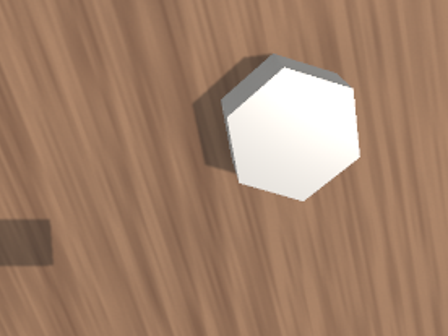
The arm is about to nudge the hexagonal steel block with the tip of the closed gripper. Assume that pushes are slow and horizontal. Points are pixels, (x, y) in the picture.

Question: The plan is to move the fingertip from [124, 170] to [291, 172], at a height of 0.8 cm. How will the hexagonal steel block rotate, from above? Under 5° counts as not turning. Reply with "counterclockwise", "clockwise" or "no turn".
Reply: counterclockwise

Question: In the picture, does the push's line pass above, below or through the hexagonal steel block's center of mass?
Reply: Below it

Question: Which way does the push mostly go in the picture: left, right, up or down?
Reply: right
